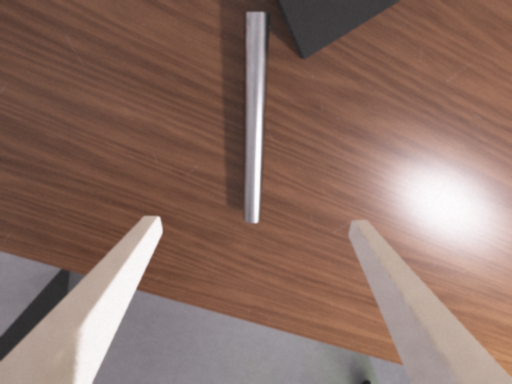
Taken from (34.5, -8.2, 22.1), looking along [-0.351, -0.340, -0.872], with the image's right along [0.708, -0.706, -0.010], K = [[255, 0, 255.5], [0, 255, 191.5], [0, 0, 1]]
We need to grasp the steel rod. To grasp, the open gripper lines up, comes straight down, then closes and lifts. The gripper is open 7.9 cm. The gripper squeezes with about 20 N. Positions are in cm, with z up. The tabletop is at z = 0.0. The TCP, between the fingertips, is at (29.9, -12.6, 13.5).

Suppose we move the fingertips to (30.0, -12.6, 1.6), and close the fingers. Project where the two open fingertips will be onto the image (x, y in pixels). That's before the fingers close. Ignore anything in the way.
(209, 136) and (305, 138)

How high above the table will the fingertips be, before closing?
1.6 cm

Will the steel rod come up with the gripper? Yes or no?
No

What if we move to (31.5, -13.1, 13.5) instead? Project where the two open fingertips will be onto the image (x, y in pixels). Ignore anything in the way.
(194, 206) and (391, 210)

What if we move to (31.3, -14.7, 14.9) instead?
(215, 257) and (424, 261)

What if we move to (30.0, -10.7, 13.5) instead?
(122, 192) and (325, 196)

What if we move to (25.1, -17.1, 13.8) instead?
(176, 326) and (325, 329)

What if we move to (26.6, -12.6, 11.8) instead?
(135, 240) and (287, 242)

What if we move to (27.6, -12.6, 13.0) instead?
(136, 245) and (305, 248)

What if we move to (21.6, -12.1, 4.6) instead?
(134, 212) and (229, 214)
